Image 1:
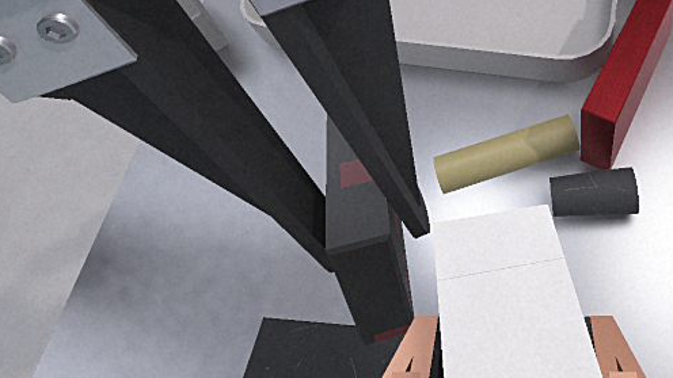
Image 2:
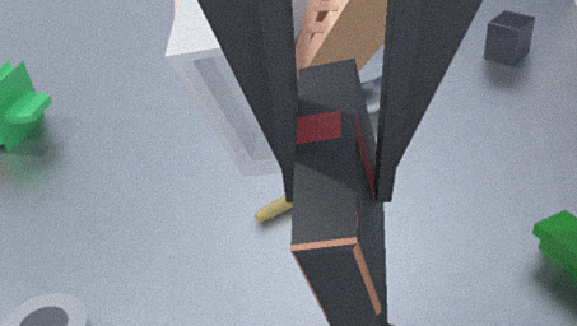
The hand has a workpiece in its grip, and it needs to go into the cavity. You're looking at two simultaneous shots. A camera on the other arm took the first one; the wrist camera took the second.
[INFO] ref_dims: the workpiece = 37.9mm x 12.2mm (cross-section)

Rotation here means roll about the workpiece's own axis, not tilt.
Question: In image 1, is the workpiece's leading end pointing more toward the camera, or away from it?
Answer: Toward

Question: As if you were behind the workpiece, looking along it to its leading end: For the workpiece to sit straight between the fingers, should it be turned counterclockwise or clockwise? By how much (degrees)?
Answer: 12° clockwise
